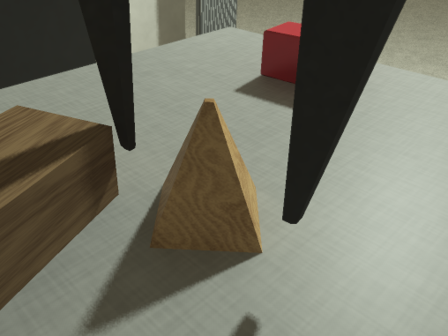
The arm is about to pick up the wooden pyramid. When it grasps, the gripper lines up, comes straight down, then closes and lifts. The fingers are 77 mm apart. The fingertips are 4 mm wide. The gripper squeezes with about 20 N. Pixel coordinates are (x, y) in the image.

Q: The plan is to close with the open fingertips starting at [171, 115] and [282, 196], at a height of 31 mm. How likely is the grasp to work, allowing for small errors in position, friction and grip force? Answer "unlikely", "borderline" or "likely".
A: borderline
